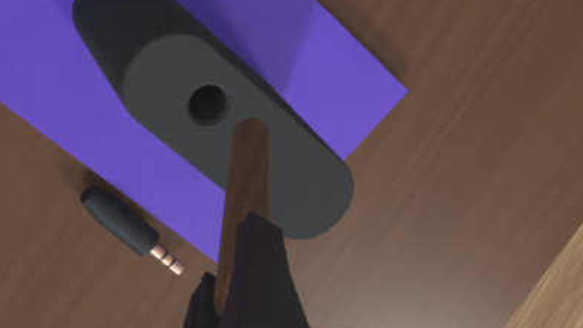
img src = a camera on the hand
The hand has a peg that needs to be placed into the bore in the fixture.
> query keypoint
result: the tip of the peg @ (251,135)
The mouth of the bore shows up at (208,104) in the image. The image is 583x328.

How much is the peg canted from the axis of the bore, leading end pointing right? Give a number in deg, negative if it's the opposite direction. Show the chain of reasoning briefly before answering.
Leading end at (251,135)
30 mm back along its center line: (248,185)
If it were straight, that would be at (307,202)
The difference has a component of 55.3 px left
At about 5.38 px/mm, that's 55.3 / 5.38 = 10.3 mm
Its tail end leans asin(10.3 / 30) = 20° that way, so its leading end points right
Final answer: 20
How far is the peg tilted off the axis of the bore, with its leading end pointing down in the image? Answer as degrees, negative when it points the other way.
8
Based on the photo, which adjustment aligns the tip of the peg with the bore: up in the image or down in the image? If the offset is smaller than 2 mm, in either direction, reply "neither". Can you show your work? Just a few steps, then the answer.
Leading end at (251,135), bore at (208,104)
Gap along the axis ≈ 25.0 mm
Pushed straight in, it lands at (213,89)
Its miss has a component of 14.0 px up in the image
Scale that way ≈ 4.2 px/mm
Offset = 14.0 / 4.2 = 3.3 mm
Final answer: down
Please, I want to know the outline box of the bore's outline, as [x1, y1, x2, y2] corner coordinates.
[190, 86, 227, 122]
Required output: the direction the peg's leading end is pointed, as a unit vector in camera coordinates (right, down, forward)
[-0.01, -0.26, 0.96]
